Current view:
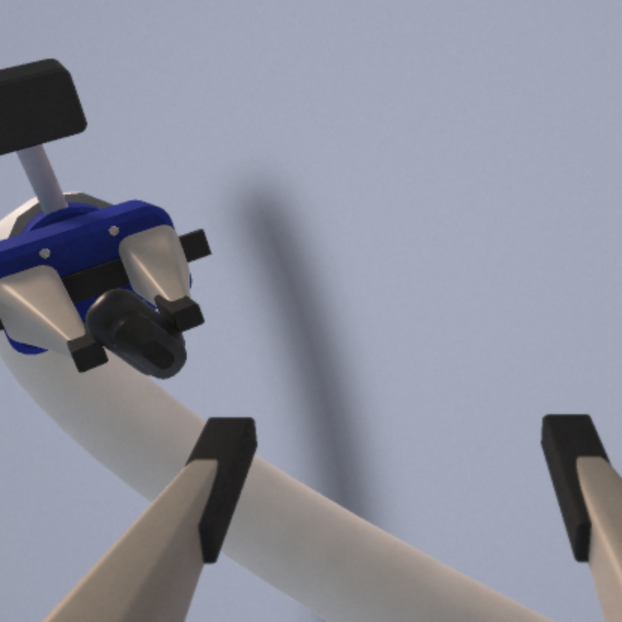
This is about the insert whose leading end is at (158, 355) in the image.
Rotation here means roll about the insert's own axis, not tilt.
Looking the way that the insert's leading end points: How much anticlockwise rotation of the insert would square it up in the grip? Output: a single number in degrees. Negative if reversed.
+28
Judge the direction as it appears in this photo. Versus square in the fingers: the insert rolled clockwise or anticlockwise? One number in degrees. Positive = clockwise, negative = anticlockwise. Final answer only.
-28
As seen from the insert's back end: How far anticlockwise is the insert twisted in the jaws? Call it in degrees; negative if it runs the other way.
-28
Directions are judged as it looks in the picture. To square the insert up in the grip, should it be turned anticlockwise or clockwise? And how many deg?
28° clockwise
